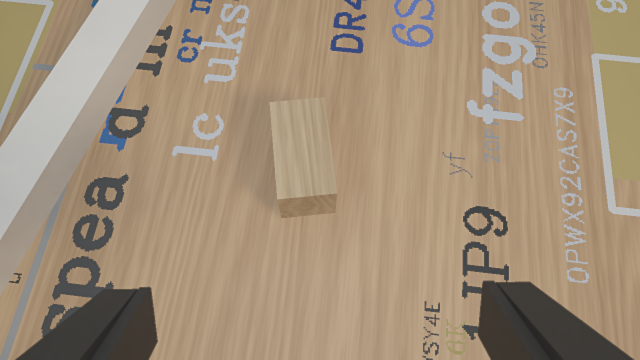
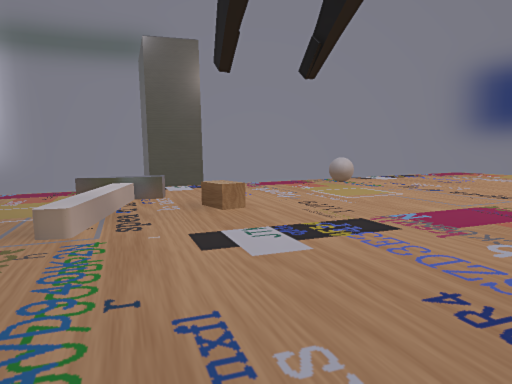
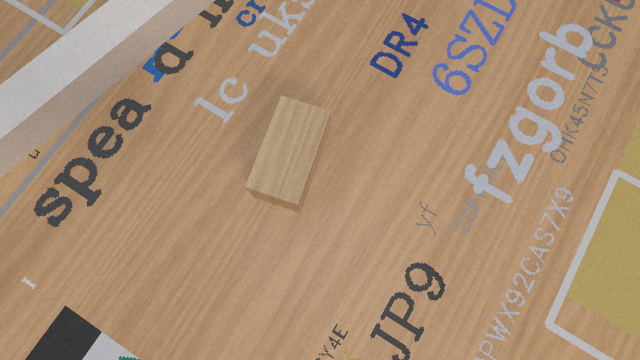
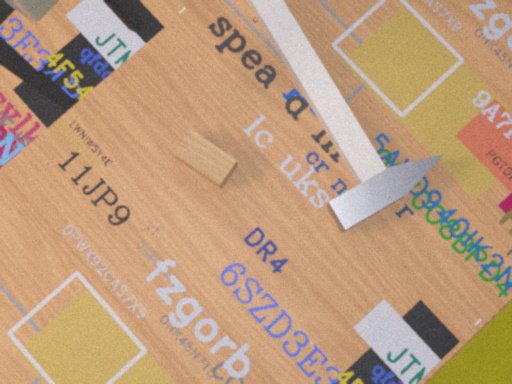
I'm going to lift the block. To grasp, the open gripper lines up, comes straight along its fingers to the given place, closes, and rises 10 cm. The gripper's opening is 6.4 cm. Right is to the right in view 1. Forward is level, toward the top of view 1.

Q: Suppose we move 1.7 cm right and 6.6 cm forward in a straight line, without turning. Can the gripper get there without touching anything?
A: Yes.
